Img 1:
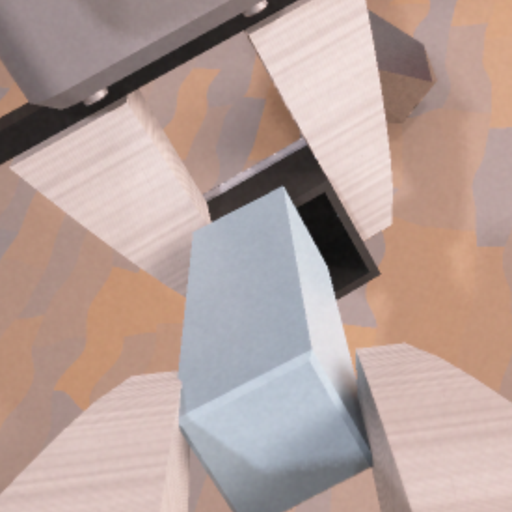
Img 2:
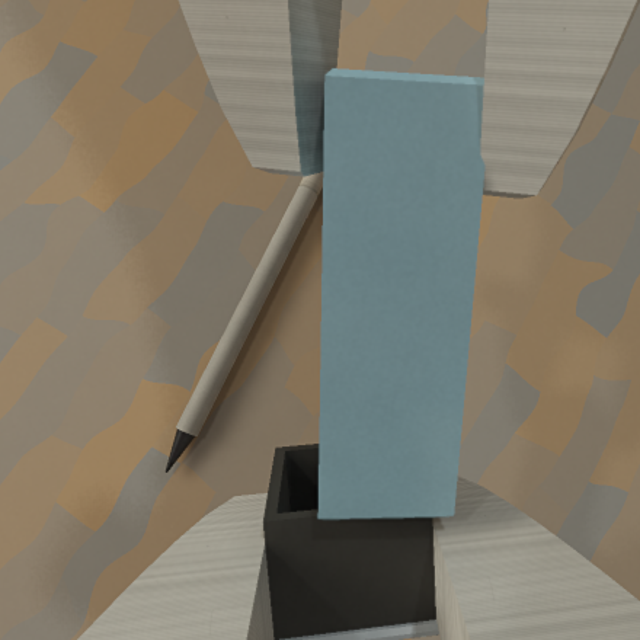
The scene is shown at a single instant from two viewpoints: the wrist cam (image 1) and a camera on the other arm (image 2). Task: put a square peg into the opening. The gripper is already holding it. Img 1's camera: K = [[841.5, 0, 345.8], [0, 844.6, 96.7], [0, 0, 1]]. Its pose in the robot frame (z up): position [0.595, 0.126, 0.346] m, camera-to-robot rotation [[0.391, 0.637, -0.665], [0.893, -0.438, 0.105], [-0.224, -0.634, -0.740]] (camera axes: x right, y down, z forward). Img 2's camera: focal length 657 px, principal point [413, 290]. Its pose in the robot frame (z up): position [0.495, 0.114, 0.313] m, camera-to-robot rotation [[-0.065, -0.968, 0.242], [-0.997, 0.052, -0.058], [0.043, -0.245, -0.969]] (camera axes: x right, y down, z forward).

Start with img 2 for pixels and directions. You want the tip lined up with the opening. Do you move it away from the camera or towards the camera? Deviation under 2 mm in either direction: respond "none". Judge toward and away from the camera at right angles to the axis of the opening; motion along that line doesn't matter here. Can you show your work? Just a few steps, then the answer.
Img 2: tip at [382, 482], opening at [346, 473]
Img 1: tip at [261, 248], opening at [301, 259]
Let g be the gap along the axis, d the offset away from img 2's camera, and s the offset to the right in img 2
s ≈ 6.1 mm
In img 2 it looks -2.1 mm out along the axis: 0.89 g + 0.46 d - 0.01 s = -2.1
In img 1 it looks -5.7 mm out along the axis: 0.51 g + 0.86 d + 0.07 s = -5.7
Solving: g = 2.0 mm, d = -8.3 mm
Final answer: Away
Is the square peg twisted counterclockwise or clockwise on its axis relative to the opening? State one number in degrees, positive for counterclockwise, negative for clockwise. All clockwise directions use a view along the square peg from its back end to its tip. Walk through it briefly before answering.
Across its tip, its midline runs from [325, 483] to [438, 481]
Matched to the opening, that would run from [325, 484] to [437, 481]
So it's rolled about 1° clockwise
Final answer: -1
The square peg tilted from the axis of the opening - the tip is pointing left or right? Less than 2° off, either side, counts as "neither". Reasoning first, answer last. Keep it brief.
Tip at [382, 482]
50 mm back along its center line: [396, 184]
If it were straight, that would be at [366, 181]
The difference has a component of 28.6 px right
At about 6.73 px/mm, that's 28.6 / 6.73 = 4.2 mm
Its back end leans asin(4.2 / 50) = 5° that way, so its tip points left
Final answer: Left
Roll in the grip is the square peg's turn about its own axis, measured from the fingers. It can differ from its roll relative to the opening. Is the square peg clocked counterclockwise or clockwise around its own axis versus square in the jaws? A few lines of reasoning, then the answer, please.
Across its tip, its midline runs from [325, 483] to [438, 481]
Square in the fingers, that would run from [329, 470] to [436, 494]
So it's rolled about 23° counterclockwise
Final answer: Counterclockwise
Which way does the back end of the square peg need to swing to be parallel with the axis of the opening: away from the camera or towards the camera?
Away
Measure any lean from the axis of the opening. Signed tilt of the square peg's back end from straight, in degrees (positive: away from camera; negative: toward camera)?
-6°
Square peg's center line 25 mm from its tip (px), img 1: [266, 304]
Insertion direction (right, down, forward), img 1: [-0.25, -0.29, 0.92]
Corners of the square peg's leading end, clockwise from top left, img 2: [325, 452], [430, 451], [446, 517], [324, 519]
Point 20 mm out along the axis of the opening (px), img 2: [339, 367]
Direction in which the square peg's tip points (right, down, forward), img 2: [-0.06, 0.95, 0.30]
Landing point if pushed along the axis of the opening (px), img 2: [382, 493]
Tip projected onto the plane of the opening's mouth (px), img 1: [259, 243]
